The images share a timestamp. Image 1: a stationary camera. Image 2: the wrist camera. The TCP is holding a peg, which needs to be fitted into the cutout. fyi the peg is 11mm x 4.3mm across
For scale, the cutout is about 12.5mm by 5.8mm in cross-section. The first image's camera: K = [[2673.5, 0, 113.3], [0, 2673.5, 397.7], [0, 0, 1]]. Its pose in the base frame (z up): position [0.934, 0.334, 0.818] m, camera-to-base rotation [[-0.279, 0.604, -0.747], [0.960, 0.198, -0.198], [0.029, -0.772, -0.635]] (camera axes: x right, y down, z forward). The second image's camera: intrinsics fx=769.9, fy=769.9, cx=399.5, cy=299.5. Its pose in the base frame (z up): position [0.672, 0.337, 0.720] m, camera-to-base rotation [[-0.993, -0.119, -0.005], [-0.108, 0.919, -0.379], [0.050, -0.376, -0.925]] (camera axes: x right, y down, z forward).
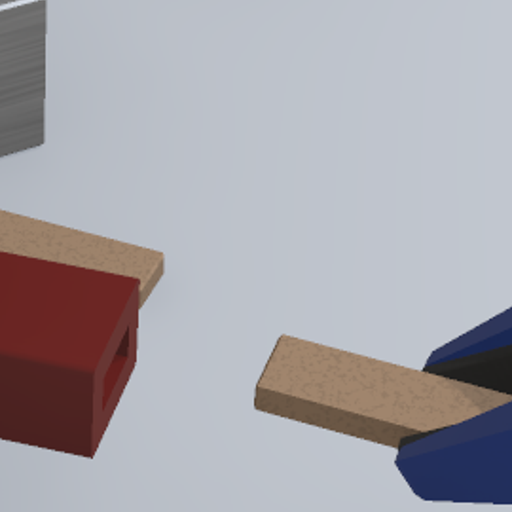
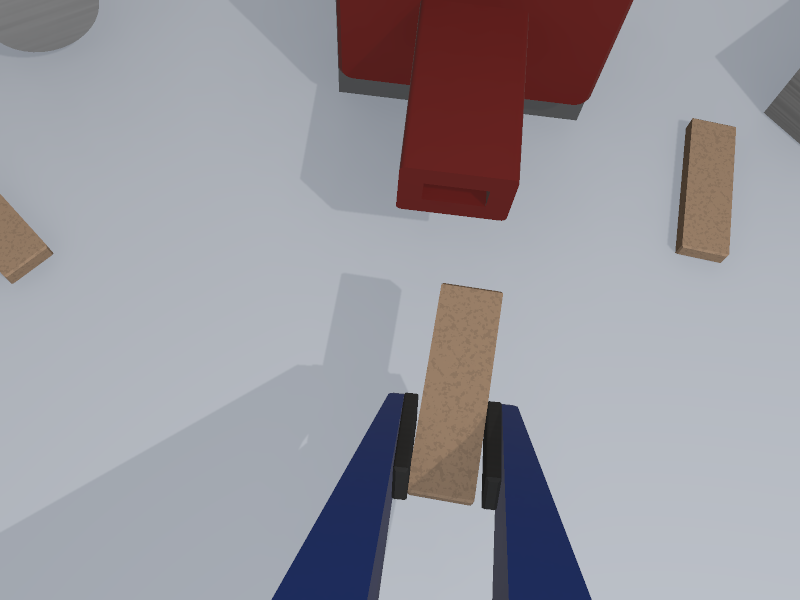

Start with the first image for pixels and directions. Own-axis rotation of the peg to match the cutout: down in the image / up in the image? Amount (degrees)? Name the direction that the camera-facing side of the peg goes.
4° up

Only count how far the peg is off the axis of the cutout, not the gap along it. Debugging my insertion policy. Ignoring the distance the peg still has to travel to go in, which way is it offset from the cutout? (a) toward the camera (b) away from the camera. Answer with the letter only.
b

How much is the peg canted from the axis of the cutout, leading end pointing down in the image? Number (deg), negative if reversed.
-4

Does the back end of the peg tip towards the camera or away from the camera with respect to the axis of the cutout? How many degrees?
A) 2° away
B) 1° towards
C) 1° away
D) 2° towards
D

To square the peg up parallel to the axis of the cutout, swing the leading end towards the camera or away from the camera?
towards
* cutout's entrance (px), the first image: [115, 367]
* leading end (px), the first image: [266, 370]
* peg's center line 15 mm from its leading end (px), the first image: [374, 400]
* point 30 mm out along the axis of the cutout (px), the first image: [334, 412]
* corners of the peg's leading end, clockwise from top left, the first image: [278, 337], [276, 356], [253, 404], [255, 385]
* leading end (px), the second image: [471, 290]
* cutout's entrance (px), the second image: [455, 195]
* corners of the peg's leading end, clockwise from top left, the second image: [444, 282], [501, 291], [499, 298], [443, 290]
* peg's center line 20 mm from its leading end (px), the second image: [455, 398]
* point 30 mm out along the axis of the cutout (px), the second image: [441, 344]
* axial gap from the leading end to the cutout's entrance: 19.7 mm
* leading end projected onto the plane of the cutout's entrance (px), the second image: [479, 195]
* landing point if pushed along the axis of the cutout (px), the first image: [125, 342]

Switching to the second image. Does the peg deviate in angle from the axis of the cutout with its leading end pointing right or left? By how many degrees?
4° right

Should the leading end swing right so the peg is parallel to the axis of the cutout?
no

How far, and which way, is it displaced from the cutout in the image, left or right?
4.6 mm right

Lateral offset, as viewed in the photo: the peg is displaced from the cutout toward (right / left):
Right
